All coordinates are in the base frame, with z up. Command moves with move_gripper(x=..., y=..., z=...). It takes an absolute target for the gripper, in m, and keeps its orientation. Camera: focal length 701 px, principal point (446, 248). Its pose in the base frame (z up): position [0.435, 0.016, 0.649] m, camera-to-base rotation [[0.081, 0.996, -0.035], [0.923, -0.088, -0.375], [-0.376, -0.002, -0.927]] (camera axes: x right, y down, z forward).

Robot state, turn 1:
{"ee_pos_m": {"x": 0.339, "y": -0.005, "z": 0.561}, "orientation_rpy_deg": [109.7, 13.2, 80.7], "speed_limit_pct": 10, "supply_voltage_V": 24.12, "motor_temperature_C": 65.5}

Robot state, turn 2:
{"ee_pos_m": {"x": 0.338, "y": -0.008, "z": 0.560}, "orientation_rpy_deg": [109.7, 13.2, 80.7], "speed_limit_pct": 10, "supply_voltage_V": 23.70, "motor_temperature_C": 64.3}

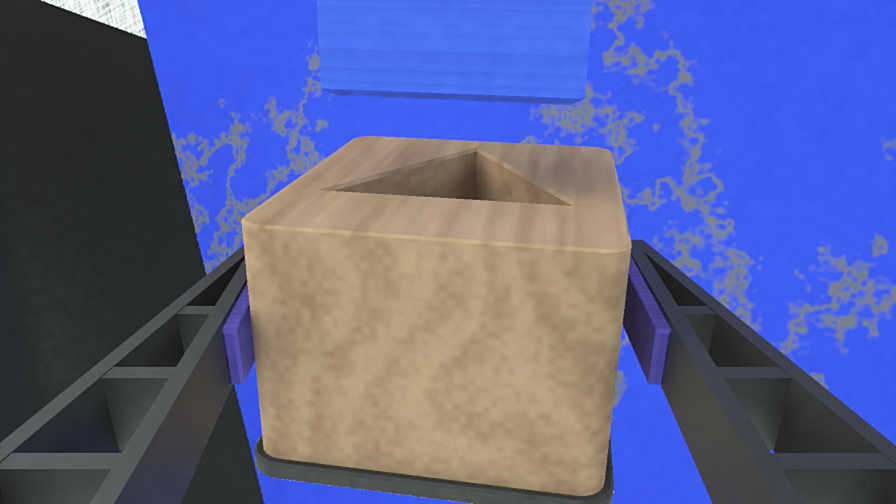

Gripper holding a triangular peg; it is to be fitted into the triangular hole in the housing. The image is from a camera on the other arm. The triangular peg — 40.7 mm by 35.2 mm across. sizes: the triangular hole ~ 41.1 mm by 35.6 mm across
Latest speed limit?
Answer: 10%
